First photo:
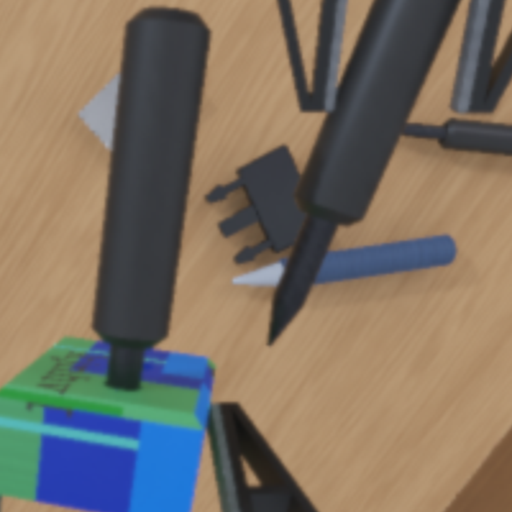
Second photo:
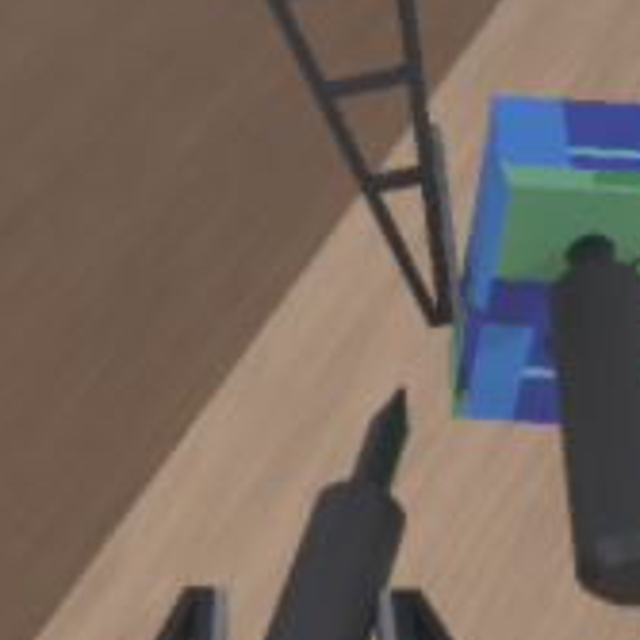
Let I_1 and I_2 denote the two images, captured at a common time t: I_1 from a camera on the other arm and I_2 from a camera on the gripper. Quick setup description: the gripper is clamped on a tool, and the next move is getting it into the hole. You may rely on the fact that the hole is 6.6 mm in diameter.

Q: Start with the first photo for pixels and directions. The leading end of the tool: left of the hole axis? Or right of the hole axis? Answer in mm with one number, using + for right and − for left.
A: 23.5

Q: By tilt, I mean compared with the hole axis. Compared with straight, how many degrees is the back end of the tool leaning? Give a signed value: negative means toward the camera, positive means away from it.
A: -2°

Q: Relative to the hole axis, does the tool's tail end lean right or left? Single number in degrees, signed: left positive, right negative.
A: -12

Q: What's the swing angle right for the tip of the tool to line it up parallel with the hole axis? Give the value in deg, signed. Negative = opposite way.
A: 12

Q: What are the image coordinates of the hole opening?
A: [136, 365]

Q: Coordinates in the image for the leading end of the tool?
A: [268, 345]

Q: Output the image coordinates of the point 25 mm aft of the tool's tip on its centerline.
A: [325, 213]

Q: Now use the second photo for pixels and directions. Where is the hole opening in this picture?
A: [565, 344]

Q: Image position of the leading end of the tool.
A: [402, 388]

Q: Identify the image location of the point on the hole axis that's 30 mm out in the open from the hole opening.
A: [582, 497]

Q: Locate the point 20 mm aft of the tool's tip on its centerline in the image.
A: [371, 482]

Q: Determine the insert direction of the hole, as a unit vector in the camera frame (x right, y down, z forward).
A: [0.08, -0.79, 0.61]

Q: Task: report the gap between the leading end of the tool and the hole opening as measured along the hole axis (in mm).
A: 6.2

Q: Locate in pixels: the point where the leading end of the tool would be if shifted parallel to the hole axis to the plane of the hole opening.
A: [403, 359]

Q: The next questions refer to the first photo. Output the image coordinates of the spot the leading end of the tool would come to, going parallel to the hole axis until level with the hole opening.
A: [263, 378]

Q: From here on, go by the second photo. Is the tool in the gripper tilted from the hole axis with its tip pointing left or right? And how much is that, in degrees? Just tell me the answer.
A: 12° right

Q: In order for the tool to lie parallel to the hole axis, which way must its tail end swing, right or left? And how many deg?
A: 12° right
